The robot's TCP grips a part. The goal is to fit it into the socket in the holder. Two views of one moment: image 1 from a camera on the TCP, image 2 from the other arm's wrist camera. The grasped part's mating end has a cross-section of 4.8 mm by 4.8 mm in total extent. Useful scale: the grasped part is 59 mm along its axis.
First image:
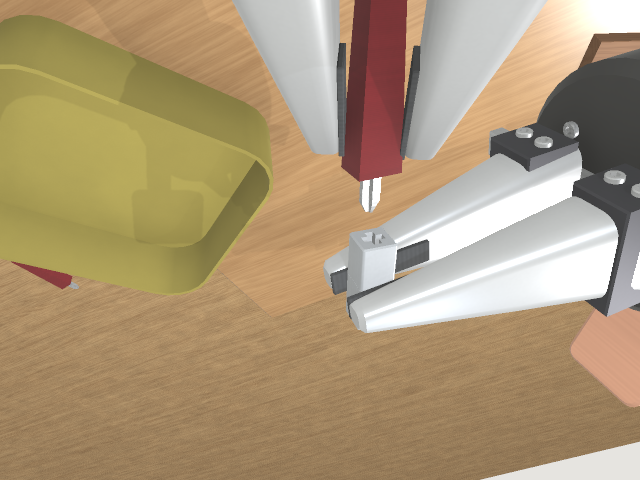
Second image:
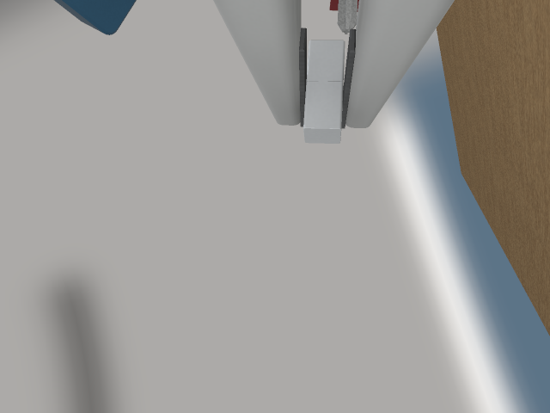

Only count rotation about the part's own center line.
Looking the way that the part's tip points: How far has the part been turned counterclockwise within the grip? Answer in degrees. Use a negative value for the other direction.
31
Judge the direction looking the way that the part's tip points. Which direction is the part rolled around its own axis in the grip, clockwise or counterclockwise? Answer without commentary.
counterclockwise
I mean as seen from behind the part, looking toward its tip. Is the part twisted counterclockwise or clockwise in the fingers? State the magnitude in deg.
counterclockwise, 31 degrees
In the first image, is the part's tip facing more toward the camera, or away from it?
away
